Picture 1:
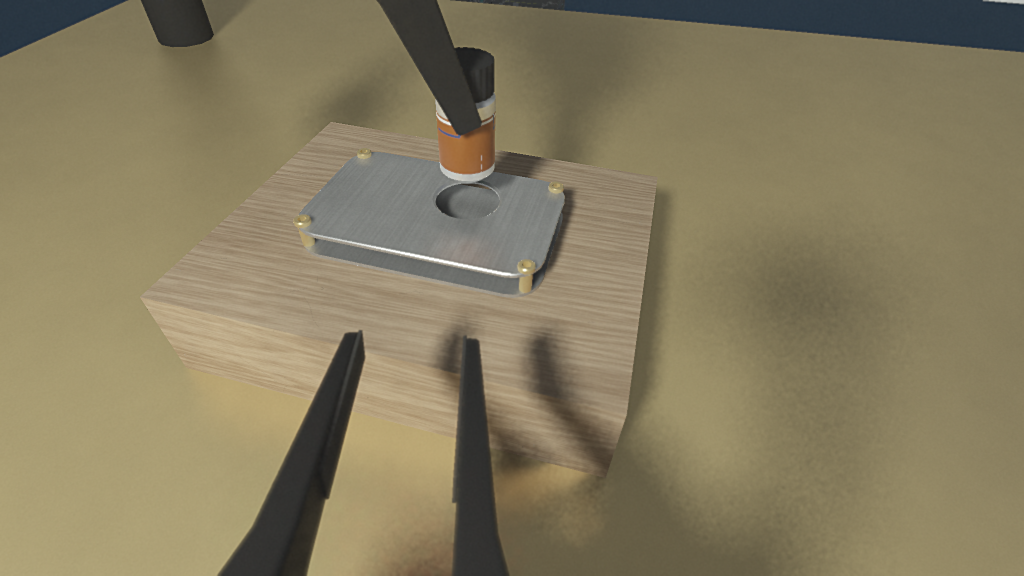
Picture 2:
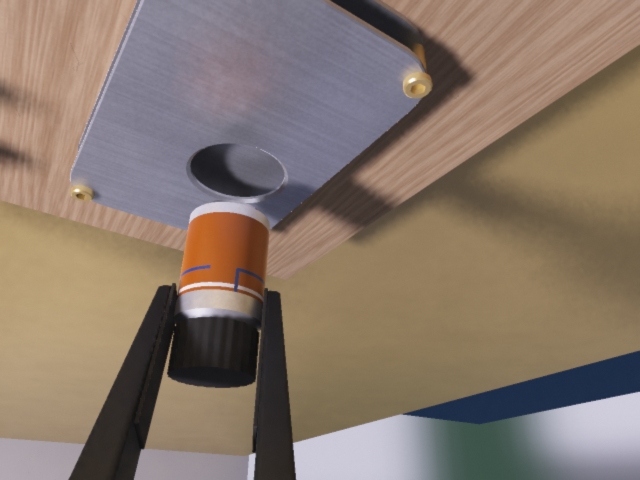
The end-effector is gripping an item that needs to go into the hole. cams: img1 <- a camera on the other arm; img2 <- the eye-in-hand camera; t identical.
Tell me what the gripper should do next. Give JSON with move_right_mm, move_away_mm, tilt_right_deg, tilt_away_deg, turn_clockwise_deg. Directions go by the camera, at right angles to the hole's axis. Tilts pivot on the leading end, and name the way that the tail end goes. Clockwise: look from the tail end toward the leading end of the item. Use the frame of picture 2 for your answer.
{"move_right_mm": 0.6, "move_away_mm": -0.3, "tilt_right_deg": 0, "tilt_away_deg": 0, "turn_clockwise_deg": 0}
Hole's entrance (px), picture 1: (467, 198)
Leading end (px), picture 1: (467, 169)
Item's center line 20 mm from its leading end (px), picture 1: (466, 126)
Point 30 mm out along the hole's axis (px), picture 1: (465, 135)
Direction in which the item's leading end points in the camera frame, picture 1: [-0.04, 0.71, 0.70]
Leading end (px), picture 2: (231, 217)
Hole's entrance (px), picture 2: (237, 175)
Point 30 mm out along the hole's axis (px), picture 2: (227, 264)
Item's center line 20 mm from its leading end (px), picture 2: (223, 280)
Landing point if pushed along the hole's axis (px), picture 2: (235, 176)
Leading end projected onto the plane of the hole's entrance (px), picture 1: (468, 198)
